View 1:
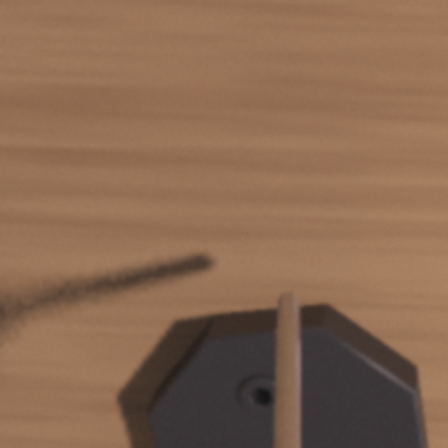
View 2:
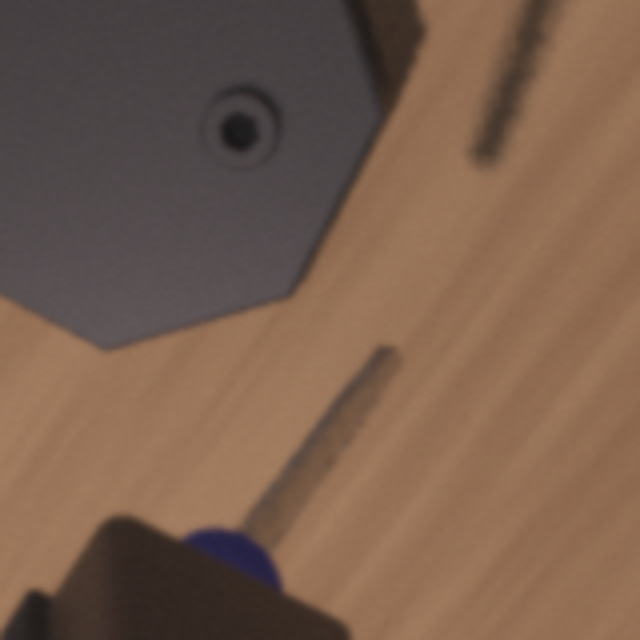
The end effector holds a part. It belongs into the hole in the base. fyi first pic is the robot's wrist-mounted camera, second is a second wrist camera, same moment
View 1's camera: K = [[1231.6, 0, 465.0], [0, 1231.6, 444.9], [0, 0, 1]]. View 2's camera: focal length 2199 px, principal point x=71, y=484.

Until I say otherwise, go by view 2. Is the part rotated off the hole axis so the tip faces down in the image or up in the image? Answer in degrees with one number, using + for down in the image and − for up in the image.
-5
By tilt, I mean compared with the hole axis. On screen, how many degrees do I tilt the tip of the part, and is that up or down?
5°, down
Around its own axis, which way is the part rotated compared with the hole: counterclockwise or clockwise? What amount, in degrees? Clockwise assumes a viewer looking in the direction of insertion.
Can't tell exactly from this view: probably between 4° clockwise and 24° counterclockwise. I'd look again from closer, or from another side.
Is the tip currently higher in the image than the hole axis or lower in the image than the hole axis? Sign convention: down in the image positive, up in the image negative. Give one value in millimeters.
23
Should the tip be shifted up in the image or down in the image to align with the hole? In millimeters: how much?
Up, 23 mm
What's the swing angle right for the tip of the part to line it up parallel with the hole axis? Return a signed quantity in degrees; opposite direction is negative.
-5
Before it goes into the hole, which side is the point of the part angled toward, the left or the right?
It's angled toward the right.
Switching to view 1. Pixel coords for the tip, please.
x=288, y=299
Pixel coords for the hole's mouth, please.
x=260, y=397
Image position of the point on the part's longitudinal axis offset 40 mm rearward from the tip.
x=287, y=416
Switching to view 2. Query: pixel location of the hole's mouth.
x=238, y=132
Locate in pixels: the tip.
x=387, y=359
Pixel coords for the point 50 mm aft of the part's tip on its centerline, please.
x=263, y=528
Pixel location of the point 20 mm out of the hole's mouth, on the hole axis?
x=201, y=158
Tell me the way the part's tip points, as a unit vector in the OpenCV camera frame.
[0.35, -0.36, 0.87]
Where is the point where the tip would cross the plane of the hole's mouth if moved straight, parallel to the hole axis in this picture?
x=401, y=335
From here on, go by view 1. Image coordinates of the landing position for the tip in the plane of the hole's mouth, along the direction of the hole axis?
x=296, y=272
